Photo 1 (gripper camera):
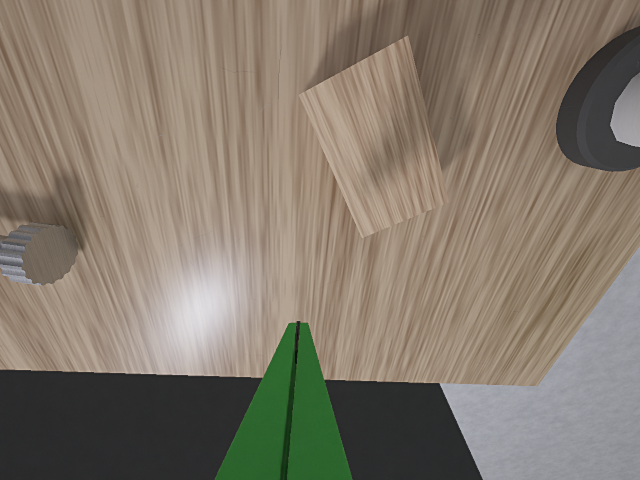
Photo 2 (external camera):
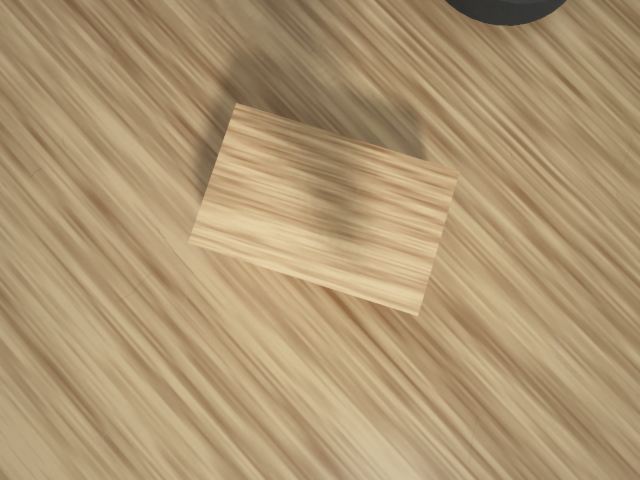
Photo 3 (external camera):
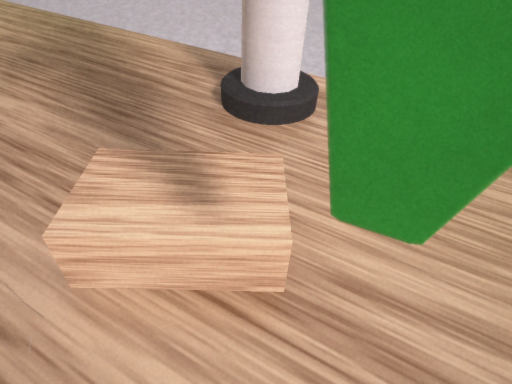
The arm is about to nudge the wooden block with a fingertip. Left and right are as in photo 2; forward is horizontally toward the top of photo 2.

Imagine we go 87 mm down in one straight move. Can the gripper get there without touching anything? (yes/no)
yes
